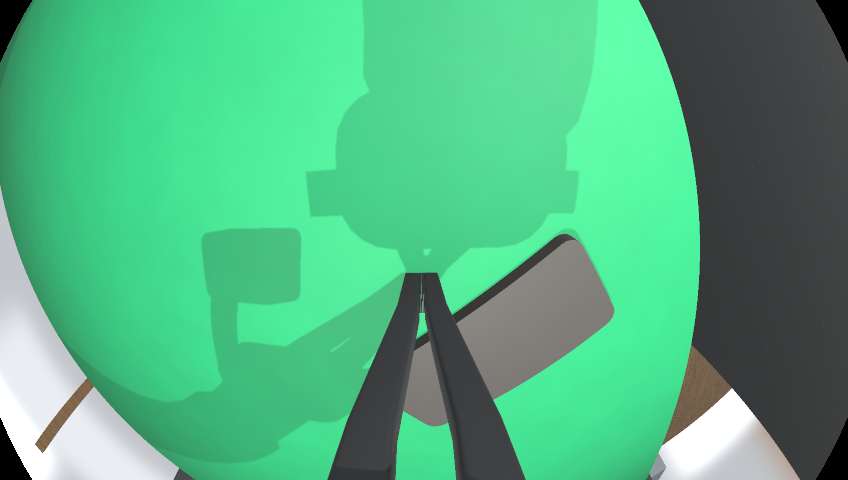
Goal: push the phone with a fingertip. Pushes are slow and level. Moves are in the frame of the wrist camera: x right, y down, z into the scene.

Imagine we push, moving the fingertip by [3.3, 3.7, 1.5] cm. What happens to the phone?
It slides along with almost no turn.

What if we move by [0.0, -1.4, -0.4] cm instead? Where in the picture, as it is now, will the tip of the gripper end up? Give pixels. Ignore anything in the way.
[421, 252]

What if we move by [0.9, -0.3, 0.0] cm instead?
[441, 274]
